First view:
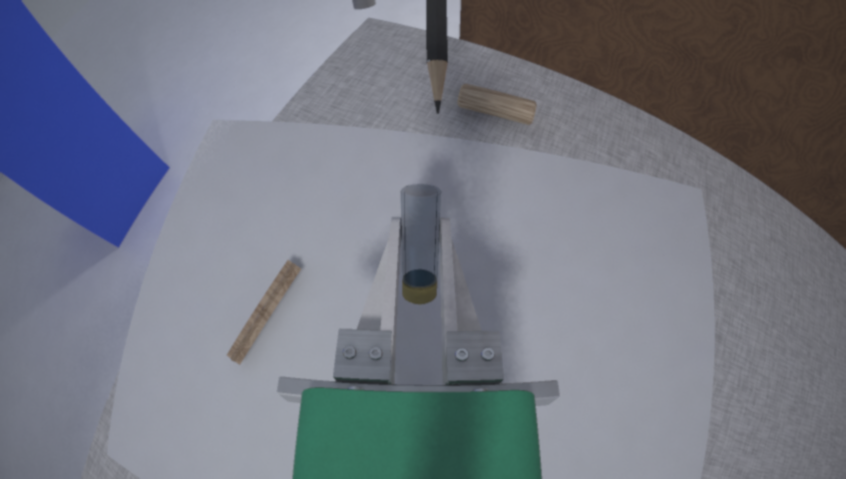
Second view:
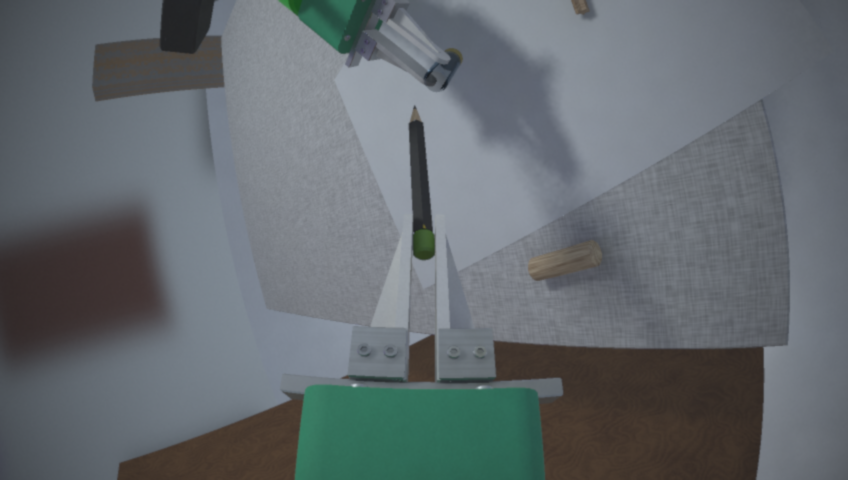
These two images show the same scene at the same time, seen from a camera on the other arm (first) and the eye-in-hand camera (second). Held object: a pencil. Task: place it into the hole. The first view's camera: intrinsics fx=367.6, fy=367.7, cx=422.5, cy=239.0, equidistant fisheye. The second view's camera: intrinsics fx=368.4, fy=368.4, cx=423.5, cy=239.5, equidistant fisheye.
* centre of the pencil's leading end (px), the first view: (437, 113)
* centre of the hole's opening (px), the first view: (420, 190)
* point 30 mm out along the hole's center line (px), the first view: (422, 115)
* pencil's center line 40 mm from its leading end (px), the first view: (436, 15)
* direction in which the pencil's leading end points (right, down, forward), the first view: [0.00, 0.99, 0.14]
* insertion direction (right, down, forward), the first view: [-0.02, 0.88, 0.48]
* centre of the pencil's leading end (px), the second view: (414, 105)
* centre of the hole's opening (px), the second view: (435, 81)
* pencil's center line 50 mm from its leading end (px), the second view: (418, 164)
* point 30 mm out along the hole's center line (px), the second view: (422, 99)
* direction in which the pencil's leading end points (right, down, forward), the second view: [-0.05, -0.82, 0.58]
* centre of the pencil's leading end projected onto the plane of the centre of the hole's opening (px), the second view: (428, 86)
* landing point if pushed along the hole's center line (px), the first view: (435, 192)
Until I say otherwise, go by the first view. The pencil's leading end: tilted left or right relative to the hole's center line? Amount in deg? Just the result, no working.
right, 1°
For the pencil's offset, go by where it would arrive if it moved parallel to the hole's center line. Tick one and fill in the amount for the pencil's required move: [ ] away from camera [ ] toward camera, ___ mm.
Away from camera, 2.0 mm
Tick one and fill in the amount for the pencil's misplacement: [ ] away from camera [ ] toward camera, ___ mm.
Toward camera, 2.0 mm
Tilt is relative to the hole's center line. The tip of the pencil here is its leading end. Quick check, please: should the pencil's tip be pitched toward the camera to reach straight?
No
